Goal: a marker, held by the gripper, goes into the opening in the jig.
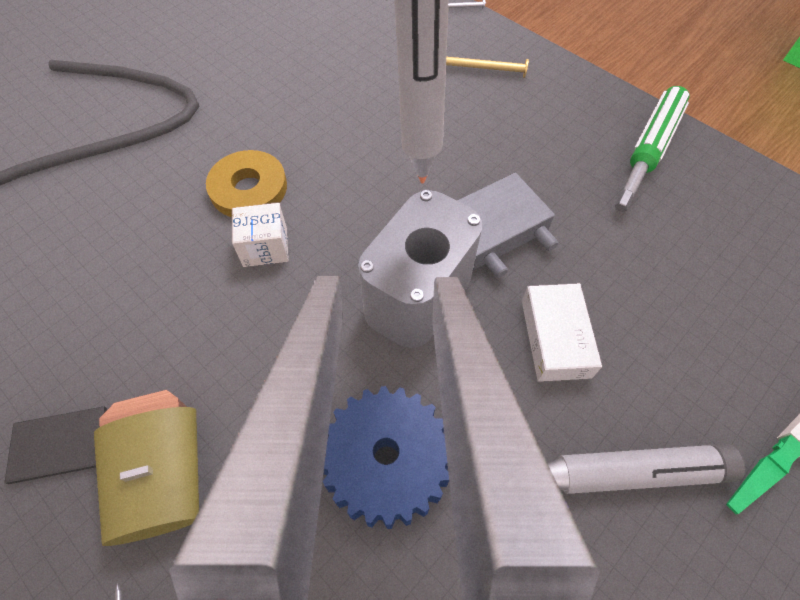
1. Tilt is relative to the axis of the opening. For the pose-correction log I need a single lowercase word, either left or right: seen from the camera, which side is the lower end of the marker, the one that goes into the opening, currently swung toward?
right
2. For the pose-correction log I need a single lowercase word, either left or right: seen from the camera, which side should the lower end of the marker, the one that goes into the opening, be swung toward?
left
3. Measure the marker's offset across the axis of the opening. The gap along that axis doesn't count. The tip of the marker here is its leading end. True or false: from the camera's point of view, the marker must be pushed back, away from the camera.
False
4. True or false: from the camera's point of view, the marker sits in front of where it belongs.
False
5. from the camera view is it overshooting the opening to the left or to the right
to the left
